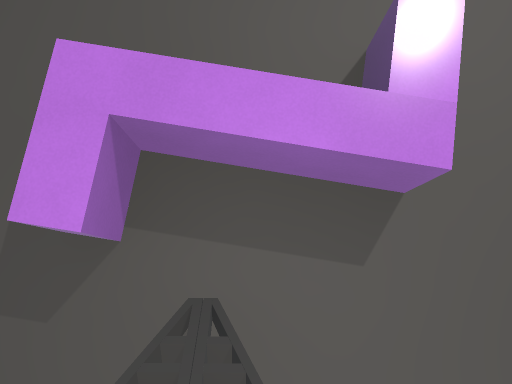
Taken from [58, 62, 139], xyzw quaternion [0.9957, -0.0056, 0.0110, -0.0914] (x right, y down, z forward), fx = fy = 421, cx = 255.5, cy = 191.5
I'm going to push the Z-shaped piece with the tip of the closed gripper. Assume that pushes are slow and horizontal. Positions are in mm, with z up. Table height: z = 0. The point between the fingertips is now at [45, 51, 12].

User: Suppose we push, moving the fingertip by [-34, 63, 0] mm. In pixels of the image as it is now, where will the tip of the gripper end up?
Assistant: [96, 102]

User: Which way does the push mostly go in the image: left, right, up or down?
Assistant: up

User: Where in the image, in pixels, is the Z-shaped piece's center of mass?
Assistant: [249, 124]

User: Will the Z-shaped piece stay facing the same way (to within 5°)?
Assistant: No

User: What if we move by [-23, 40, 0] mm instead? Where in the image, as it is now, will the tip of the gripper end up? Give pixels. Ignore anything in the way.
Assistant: [129, 173]

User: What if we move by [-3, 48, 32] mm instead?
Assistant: [178, 108]
